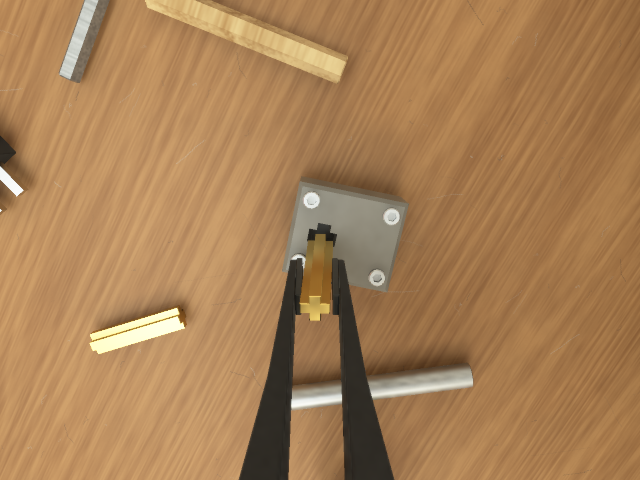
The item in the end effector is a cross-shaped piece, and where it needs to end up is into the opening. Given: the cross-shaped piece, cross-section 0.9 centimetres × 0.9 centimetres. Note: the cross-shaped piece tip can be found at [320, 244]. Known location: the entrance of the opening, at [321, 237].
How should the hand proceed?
Tilt the cross-shaped piece's tail end 3° to the right and 17° toward the top of the picture, pivoting on its tip. Twist it 11° clockwise, as seen from its tail end. Move the cross-shaped piece 2.0 mm toward the top of the picture. Then guide it straight in.
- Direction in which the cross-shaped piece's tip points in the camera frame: [0.05, -0.49, 0.87]
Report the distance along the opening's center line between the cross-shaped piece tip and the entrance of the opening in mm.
Hard to tell when looking along the axis: roughly 0 to 7 mm. A side view would help.
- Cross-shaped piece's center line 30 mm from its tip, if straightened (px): [321, 266]
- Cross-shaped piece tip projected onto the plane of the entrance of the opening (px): [320, 243]
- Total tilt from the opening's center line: 17°
